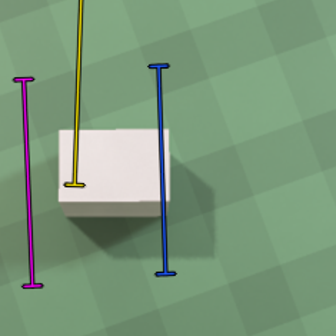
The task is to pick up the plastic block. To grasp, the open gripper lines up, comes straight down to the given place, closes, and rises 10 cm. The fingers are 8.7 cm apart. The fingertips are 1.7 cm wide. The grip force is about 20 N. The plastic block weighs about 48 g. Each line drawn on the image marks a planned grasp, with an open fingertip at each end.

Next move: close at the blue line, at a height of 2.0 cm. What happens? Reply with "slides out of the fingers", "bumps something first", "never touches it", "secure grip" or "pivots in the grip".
secure grip
